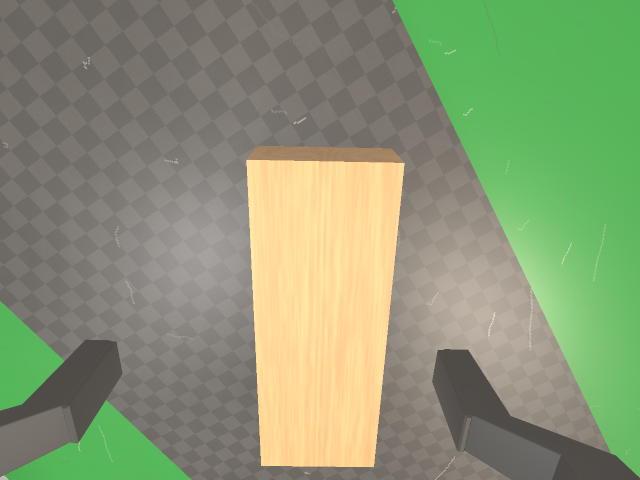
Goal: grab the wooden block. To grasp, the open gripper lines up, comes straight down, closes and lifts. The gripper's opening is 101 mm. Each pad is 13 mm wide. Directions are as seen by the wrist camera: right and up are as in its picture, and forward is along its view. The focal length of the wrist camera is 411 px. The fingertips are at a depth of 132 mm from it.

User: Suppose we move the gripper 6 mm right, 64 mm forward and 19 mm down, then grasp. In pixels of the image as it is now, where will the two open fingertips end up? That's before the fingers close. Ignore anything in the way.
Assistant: [197, 359] and [409, 364]

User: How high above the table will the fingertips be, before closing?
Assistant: 16 mm

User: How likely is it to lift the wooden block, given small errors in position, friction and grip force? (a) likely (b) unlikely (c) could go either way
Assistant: a
